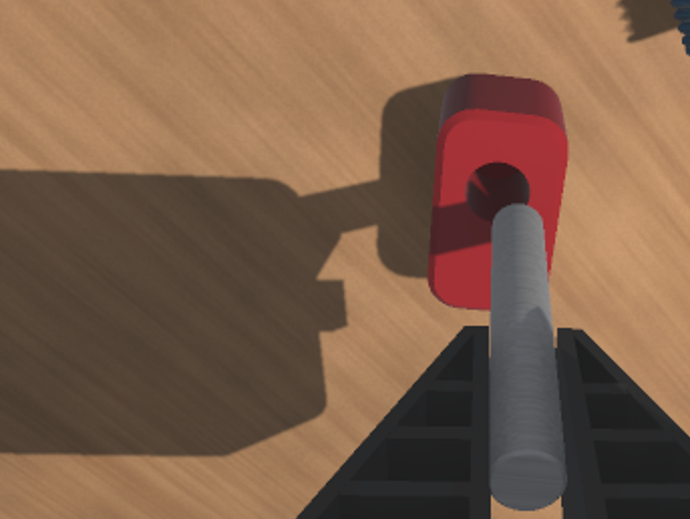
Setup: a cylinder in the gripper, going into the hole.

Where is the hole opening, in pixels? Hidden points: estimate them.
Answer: [497, 192]
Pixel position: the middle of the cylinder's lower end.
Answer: [517, 226]
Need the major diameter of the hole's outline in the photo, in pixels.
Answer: 65
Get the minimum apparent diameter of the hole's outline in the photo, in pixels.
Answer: 60
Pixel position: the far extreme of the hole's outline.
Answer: [498, 222]
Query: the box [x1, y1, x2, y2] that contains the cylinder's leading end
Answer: [495, 205, 540, 246]
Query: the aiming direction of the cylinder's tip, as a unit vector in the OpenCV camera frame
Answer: [-0.03, -0.52, 0.86]
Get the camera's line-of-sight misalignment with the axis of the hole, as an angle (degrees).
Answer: 25
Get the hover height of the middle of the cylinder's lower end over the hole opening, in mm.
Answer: 6.4
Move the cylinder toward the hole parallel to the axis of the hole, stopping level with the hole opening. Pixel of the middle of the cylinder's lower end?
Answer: [517, 212]
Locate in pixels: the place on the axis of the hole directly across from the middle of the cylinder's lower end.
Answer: [497, 206]
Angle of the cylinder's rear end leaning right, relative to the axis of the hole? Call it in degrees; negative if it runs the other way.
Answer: 0
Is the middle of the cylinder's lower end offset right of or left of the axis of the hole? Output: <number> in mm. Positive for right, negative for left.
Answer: 4.0
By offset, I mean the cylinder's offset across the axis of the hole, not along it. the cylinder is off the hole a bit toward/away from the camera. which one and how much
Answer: away, 4.7 mm
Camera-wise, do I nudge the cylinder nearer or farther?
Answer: nearer
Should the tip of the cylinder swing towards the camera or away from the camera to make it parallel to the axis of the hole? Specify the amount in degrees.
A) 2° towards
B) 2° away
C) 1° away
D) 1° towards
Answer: A
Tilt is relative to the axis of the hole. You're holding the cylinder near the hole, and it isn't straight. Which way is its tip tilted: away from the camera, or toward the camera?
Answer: away
